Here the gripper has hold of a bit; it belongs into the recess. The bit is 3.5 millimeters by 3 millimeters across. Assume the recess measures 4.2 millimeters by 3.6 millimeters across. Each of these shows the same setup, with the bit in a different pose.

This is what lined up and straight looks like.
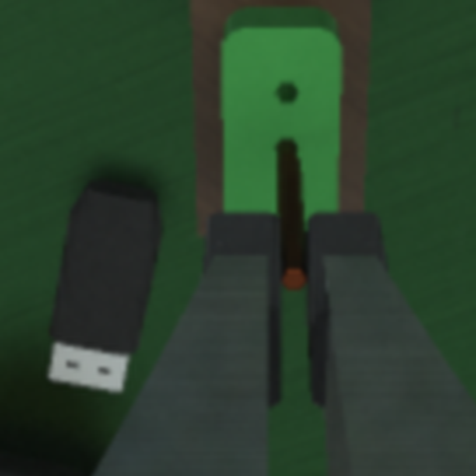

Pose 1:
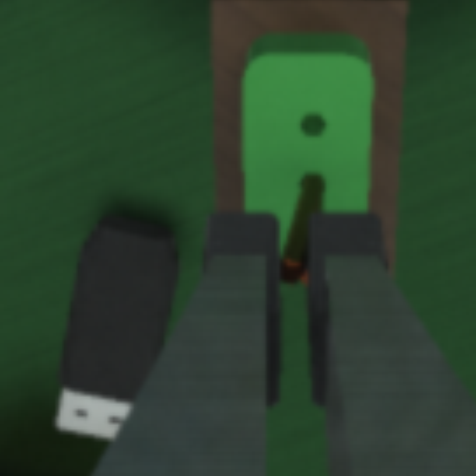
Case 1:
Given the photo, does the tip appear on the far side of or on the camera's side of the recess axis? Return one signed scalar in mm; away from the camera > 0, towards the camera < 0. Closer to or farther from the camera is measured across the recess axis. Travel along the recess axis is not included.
+5
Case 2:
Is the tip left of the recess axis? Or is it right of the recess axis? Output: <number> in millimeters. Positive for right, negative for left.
0
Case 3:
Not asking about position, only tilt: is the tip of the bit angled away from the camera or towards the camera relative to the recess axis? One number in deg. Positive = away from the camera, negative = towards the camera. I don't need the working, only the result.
+5
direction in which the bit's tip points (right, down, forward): [0.12, -0.37, 0.92]

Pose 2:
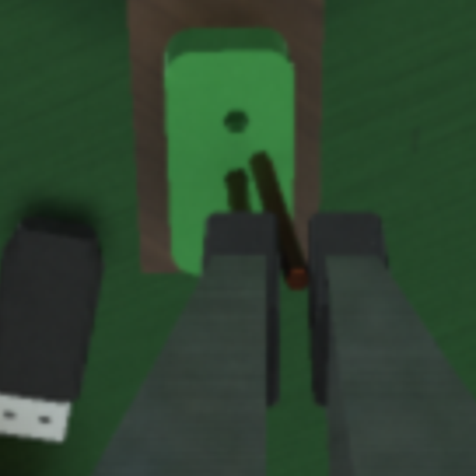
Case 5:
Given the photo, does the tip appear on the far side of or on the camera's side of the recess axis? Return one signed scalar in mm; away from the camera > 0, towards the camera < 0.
+2
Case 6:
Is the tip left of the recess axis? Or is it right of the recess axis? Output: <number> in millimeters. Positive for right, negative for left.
+3
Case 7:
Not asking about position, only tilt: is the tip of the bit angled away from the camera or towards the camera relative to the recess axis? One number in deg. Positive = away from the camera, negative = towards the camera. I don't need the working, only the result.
-1
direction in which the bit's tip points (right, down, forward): [-0.13, -0.48, 0.87]

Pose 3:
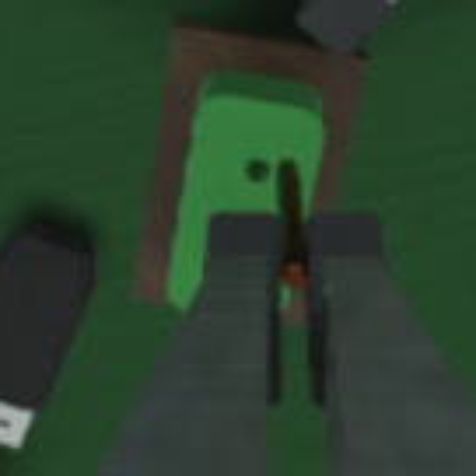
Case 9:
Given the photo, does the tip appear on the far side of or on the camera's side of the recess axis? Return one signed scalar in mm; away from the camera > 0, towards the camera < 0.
-3
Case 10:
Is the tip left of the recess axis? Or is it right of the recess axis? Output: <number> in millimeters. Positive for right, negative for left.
+4
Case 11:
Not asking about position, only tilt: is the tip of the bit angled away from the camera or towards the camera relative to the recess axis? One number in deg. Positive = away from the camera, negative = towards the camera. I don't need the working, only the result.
+2
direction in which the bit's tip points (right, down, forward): [-0.01, -0.44, 0.90]

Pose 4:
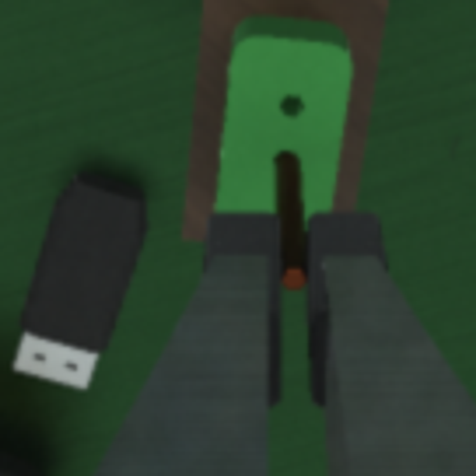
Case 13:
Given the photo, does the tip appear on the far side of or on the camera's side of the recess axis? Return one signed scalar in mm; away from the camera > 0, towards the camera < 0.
-1
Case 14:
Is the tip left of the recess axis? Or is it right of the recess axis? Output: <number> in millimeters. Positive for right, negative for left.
-1
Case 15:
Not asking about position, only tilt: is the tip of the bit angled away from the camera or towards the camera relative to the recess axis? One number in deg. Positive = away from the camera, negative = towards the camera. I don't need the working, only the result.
0
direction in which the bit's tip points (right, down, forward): [0.00, -0.48, 0.88]

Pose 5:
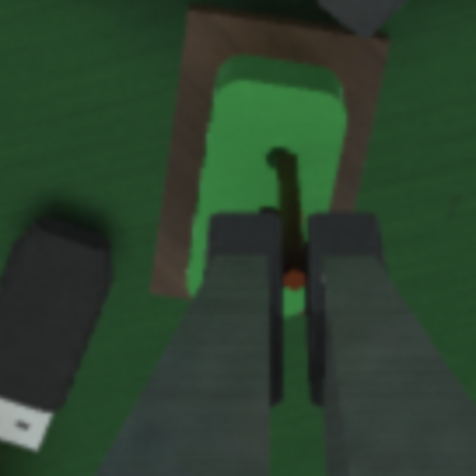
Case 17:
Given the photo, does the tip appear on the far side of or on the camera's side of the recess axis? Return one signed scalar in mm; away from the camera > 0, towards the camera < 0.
0
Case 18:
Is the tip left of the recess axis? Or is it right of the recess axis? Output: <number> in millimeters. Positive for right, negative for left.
+1
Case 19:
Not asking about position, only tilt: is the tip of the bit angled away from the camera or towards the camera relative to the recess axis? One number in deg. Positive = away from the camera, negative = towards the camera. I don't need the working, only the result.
0
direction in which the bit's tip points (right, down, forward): [-0.01, -0.48, 0.88]

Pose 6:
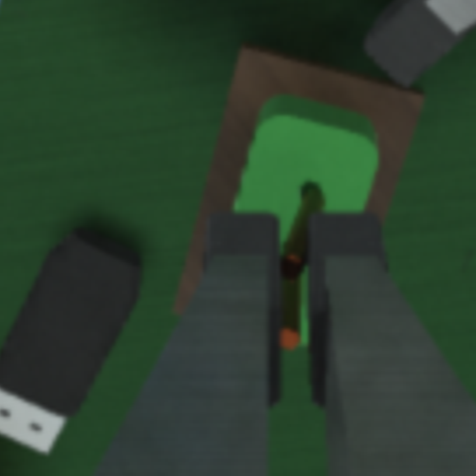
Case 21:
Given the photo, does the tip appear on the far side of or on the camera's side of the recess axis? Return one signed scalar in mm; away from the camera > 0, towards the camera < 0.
-3
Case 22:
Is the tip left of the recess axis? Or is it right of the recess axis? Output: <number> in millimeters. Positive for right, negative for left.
+1
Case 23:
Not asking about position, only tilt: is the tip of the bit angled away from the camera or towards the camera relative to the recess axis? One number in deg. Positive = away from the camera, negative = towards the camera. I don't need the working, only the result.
+7
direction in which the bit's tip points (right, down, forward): [0.12, -0.29, 0.95]

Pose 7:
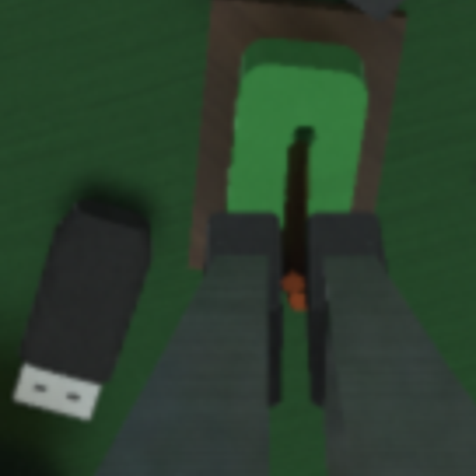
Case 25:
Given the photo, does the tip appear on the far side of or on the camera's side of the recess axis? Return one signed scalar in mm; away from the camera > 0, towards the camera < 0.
-3
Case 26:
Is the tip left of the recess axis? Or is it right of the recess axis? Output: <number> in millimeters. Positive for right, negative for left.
-1
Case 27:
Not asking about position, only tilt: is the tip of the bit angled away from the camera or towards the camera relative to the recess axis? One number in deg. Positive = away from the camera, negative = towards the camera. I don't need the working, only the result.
-1
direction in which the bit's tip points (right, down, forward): [0.04, -0.54, 0.84]
